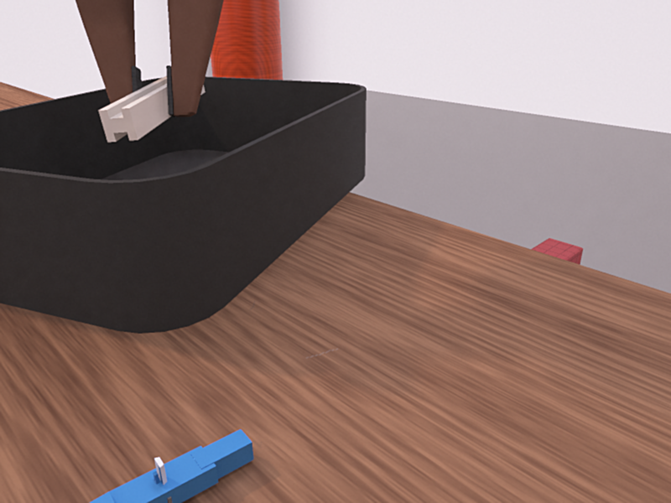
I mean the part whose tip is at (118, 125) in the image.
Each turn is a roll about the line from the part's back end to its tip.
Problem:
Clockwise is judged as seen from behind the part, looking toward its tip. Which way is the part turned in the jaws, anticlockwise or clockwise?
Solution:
Clockwise
